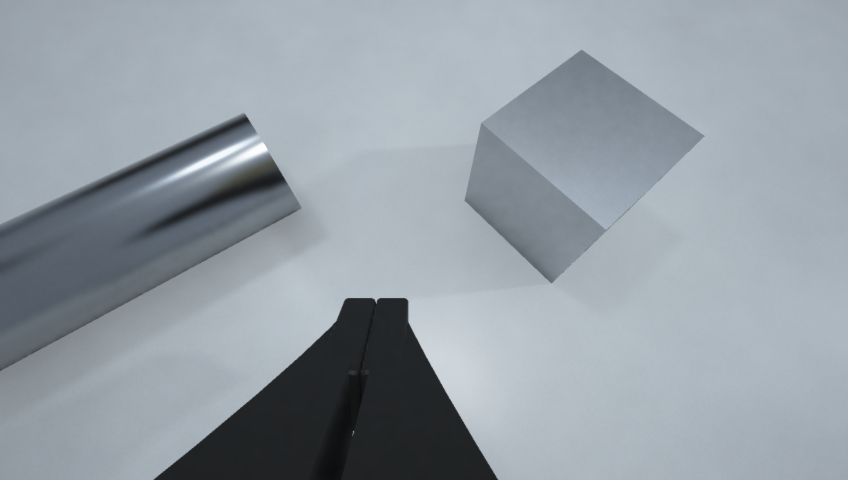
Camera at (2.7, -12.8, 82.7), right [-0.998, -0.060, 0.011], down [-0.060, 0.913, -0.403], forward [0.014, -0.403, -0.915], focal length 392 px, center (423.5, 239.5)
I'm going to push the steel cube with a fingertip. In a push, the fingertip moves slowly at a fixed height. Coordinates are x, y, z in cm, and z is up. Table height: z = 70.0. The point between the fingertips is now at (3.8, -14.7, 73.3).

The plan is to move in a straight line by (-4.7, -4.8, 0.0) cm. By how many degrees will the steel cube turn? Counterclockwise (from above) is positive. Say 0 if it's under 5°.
0

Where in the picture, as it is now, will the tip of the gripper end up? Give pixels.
(558, 166)

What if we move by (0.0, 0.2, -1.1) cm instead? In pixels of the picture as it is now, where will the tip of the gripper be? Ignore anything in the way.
(380, 339)

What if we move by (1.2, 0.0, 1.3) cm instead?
(314, 303)

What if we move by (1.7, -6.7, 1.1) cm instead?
(339, 75)
